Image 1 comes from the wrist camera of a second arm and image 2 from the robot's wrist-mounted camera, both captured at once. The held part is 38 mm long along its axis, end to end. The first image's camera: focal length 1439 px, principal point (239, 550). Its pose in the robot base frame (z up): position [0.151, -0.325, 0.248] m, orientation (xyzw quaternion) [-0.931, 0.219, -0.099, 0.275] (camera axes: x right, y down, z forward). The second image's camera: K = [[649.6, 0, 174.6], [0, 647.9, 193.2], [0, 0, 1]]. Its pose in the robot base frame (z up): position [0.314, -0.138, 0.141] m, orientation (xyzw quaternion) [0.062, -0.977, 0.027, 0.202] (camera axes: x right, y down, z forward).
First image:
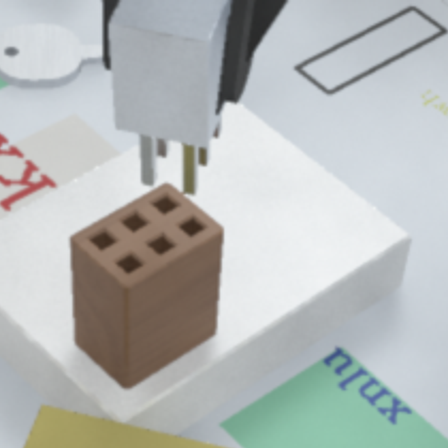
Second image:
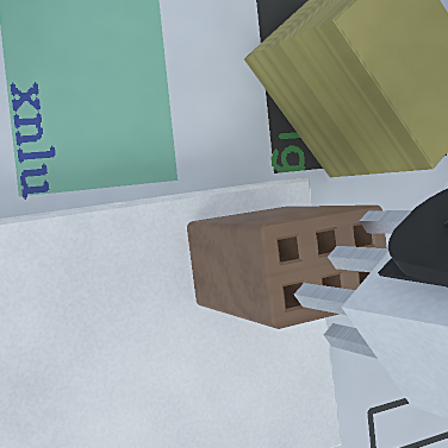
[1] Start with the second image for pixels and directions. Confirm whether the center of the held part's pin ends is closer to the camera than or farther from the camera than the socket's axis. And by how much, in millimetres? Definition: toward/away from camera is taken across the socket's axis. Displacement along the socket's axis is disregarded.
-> 7.7 mm closer
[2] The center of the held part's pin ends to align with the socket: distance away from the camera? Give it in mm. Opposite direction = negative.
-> 7.7
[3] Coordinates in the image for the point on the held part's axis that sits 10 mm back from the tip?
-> (401, 283)
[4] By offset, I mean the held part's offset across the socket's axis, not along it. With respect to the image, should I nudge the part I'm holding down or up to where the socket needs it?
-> up
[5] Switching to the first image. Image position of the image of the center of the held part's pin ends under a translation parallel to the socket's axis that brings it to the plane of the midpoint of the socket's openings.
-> (179, 216)
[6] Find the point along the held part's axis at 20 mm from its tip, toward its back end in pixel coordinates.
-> (181, 71)
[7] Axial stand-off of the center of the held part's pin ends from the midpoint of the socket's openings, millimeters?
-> 15.1 mm
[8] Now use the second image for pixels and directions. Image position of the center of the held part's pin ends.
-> (350, 277)
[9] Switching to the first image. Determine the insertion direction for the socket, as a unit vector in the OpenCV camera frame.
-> [-0.06, 0.56, 0.83]
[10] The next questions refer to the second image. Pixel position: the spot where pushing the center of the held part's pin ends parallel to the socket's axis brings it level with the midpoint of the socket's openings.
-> (293, 269)
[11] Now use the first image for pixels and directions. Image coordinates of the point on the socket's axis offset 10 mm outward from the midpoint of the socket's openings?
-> (148, 193)
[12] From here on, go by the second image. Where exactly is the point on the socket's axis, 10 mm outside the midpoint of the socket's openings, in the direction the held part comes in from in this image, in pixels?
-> (369, 269)
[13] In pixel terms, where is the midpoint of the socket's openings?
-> (331, 264)
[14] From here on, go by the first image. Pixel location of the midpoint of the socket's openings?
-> (147, 232)
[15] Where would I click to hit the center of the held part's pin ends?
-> (182, 157)
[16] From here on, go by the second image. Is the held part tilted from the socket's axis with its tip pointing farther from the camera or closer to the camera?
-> closer
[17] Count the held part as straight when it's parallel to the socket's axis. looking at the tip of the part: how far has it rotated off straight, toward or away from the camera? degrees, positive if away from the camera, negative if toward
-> -3.0°
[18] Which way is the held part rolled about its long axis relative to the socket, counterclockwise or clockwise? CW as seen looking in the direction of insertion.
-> counterclockwise
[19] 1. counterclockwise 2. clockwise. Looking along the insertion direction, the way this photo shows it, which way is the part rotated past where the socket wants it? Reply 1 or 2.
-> 1
